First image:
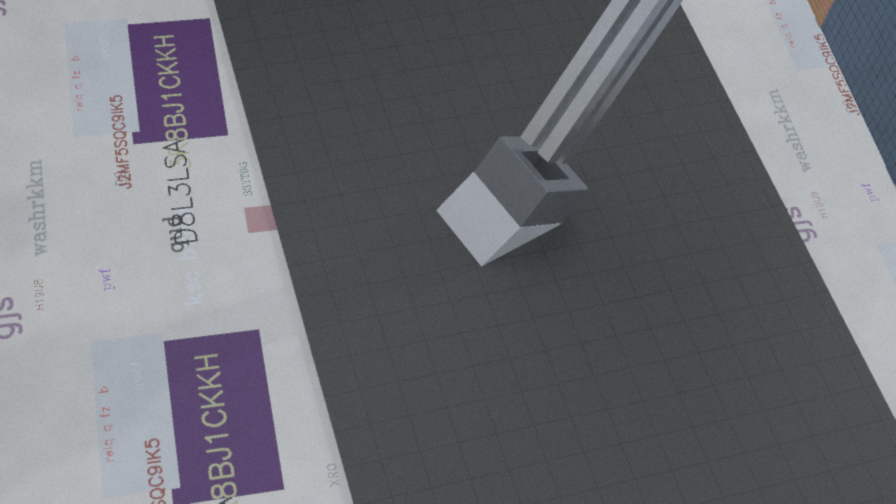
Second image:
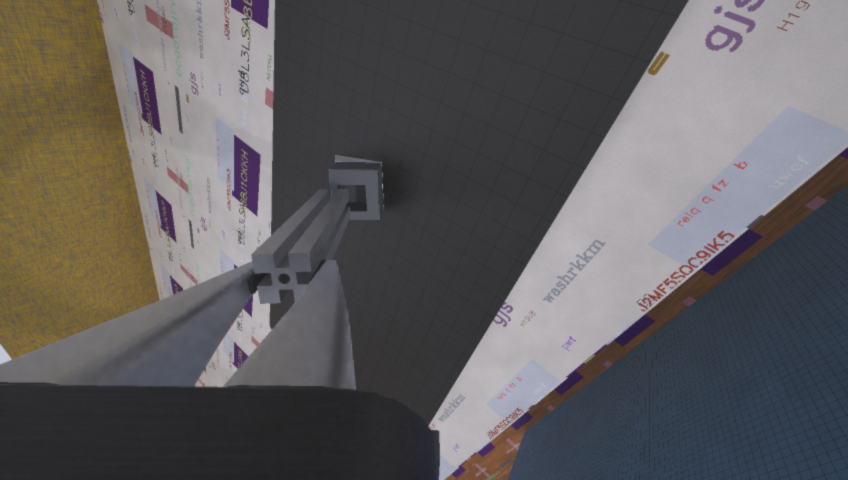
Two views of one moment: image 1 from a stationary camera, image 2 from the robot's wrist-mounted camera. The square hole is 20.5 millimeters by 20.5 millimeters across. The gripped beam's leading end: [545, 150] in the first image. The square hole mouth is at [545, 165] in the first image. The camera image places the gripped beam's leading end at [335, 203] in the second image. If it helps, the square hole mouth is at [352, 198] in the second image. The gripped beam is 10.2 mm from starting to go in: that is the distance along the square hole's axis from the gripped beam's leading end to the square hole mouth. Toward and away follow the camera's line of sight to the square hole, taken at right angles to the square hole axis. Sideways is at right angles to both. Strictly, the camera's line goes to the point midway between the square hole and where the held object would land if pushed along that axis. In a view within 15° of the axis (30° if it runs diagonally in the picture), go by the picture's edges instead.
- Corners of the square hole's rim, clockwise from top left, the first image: [520, 151], [545, 150], [569, 179], [545, 180]
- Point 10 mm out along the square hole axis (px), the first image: [556, 150]
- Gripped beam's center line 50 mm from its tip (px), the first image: [603, 65]
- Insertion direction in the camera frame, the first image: [-0.52, 0.70, 0.50]
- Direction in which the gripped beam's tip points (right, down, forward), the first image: [-0.52, 0.77, 0.37]
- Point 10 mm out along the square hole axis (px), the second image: [349, 202]
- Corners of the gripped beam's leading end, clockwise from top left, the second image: [319, 189], [348, 189], [350, 216], [322, 217]
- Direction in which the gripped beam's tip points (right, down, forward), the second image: [-0.10, -0.33, 0.94]
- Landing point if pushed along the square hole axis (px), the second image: [338, 198]
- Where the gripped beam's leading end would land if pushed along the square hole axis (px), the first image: [533, 166]
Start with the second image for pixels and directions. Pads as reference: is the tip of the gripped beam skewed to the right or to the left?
Left
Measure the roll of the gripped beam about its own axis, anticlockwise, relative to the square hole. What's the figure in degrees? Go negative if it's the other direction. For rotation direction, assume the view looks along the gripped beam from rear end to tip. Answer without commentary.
0
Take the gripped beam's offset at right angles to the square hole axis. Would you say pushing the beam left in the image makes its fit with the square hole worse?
Yes
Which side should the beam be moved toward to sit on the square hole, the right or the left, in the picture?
right
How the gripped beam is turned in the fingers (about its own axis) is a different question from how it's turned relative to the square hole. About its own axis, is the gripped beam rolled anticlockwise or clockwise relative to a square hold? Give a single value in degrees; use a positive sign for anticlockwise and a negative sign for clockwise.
0
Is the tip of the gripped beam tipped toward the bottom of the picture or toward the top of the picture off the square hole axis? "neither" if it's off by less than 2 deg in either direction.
Down
